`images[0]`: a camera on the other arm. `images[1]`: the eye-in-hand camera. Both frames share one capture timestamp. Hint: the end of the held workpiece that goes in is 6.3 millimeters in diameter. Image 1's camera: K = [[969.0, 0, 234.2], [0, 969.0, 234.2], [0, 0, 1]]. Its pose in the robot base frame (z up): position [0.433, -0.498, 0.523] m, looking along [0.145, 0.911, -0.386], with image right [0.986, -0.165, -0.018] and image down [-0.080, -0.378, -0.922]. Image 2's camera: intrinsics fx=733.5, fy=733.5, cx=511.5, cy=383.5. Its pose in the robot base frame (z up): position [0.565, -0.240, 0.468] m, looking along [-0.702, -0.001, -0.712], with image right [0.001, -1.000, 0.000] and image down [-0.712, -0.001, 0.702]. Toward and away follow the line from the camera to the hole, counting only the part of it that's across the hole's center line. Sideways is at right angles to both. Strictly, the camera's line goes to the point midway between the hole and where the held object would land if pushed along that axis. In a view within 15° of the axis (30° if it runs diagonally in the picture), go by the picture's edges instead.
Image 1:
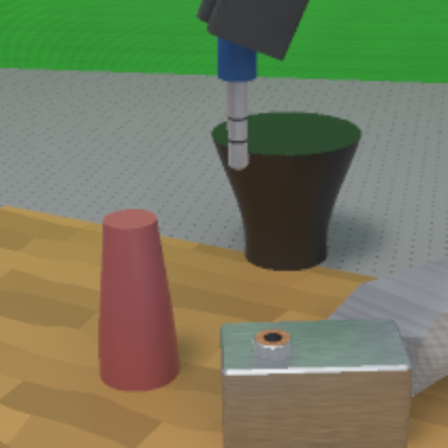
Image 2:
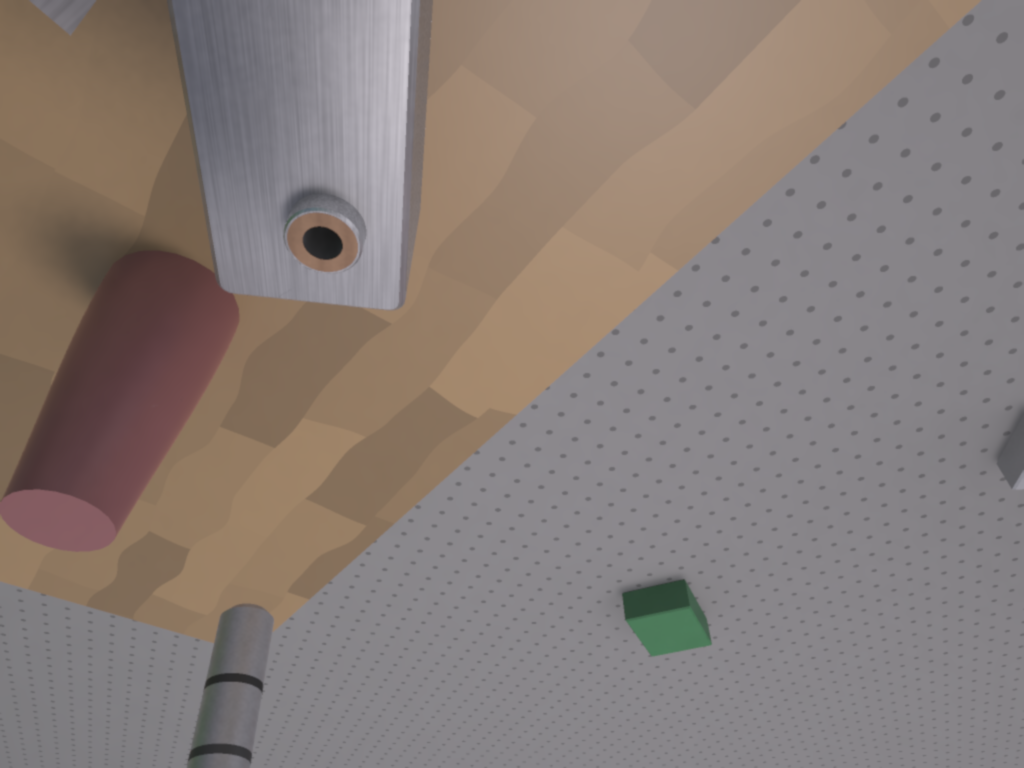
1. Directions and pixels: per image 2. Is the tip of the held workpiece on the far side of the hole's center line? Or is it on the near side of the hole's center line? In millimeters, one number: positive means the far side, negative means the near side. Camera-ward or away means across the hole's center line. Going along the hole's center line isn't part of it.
10.2
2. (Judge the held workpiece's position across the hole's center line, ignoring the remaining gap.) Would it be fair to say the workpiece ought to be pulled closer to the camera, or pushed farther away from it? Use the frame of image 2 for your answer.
pulled
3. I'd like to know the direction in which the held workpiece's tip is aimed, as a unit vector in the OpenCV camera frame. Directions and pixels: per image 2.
[-0.08, -0.70, 0.71]
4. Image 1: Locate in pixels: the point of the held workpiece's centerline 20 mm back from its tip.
x=237, y=107
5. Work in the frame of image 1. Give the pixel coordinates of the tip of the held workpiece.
x=238, y=166
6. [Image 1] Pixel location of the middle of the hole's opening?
x=272, y=337
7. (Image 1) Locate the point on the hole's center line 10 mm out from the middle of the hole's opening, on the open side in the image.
x=272, y=311
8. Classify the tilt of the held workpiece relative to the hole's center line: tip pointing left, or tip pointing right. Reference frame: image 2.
left
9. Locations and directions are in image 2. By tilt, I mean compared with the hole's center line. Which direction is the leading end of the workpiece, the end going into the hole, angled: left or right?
left
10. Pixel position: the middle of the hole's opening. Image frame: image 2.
x=322, y=243
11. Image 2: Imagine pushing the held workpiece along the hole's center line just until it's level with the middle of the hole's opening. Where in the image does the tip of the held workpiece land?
x=336, y=294
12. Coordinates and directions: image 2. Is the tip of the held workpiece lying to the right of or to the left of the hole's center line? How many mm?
4.8 mm right
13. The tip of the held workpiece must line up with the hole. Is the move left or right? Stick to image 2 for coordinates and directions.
left
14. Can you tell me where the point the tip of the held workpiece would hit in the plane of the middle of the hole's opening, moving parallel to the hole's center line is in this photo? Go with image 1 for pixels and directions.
x=241, y=341
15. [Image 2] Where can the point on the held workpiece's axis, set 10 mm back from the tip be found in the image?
x=232, y=693
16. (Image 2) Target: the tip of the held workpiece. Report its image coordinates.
x=248, y=612
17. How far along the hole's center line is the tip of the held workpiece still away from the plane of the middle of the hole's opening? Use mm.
63.5 mm
